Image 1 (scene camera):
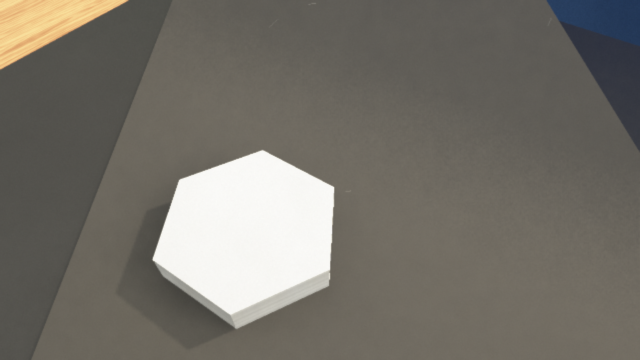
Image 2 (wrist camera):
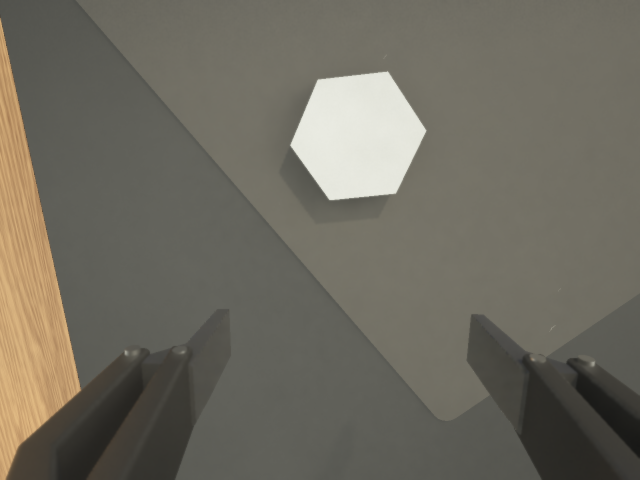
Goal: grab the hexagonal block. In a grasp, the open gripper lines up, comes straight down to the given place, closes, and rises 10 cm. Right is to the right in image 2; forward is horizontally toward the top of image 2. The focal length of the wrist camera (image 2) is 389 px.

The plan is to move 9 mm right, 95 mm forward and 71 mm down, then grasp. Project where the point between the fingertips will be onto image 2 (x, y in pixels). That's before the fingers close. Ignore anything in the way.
[360, 120]

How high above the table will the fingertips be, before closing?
9 mm

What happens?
It's held firmly, and lifts cleanly.
